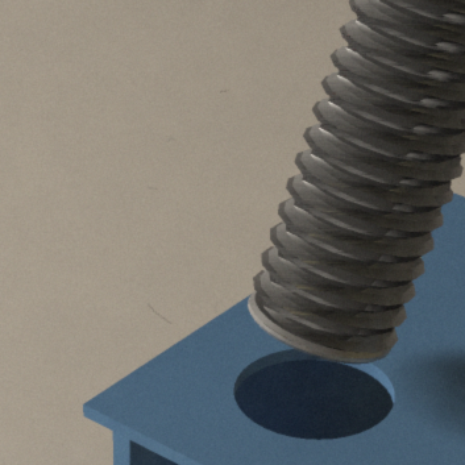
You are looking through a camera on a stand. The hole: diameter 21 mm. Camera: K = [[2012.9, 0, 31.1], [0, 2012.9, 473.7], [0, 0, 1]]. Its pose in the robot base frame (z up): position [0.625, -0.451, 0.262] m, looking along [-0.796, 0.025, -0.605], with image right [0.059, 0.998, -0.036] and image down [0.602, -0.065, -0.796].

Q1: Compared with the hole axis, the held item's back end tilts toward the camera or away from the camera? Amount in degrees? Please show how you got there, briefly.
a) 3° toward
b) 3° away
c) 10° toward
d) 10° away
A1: If it were straight, the held item would be seen about 57° from end-on
It's seen about 67° from end-on
Its back end leans 67 - 57 = 10° away from the camera, so its bottom points toward the camera
Answer: d
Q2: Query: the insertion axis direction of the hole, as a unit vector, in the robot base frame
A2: [0.00, 0.00, -1.00]
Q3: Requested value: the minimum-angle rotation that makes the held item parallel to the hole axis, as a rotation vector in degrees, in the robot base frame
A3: [17, 6, 0]
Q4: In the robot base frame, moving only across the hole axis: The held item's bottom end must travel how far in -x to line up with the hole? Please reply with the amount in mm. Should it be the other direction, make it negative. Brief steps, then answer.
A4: Move right ≈ -0.1 mm, along [0.20, 0.98, 0.00]
Move away from the camera ≈ -0.1 mm, along [-0.98, 0.20, 0.00]
x: -0.1 × 0.2 + -0.1 × -0.98 = 0.1 mm
Answer: -0.1
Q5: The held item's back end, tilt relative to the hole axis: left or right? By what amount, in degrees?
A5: right, 15°
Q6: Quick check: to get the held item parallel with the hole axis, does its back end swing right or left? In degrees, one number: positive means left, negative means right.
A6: +15
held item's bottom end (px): (318, 328)
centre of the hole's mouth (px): (313, 392)
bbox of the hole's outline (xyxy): [233, 348, 394, 439]
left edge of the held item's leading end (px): (250, 307)
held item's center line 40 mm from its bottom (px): (426, 33)
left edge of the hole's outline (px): (233, 388)
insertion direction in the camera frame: [0.04, 0.80, 0.60]
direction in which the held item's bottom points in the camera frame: [-0.25, 0.84, 0.49]
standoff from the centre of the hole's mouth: 9.9 mm
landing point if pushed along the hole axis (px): (314, 392)
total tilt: 18°
